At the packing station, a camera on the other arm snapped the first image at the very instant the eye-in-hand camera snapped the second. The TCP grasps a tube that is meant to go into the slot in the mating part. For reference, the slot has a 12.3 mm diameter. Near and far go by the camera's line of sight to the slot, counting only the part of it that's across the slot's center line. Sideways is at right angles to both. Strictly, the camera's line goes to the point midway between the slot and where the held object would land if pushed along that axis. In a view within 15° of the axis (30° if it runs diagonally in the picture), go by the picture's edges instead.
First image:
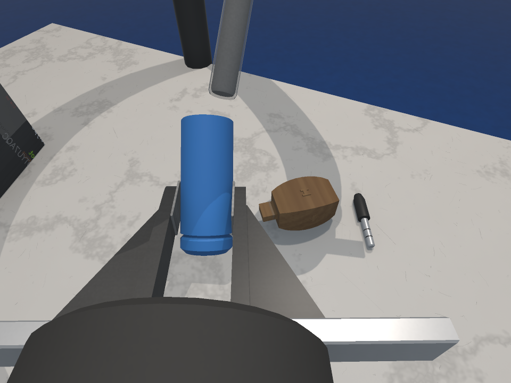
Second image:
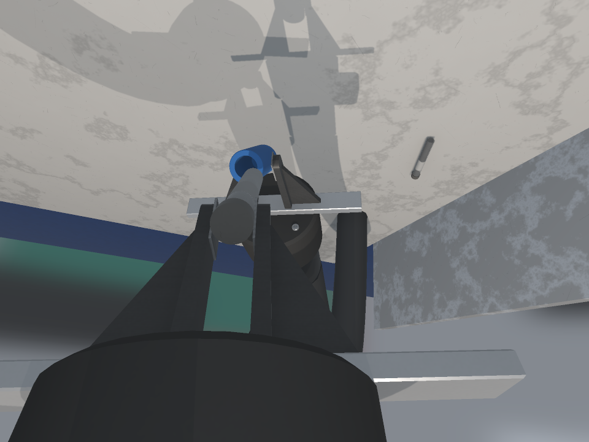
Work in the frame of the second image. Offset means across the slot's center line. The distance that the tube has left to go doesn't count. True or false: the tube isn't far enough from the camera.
True
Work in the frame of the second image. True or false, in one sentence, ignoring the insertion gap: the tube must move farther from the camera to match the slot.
True, it must move farther from the camera.
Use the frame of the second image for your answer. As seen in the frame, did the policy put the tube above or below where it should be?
Below
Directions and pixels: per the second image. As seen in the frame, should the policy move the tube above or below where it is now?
Above
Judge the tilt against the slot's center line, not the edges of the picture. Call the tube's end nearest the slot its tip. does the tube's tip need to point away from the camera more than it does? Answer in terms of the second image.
no
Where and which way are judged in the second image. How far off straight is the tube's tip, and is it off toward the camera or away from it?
8°, away from the camera
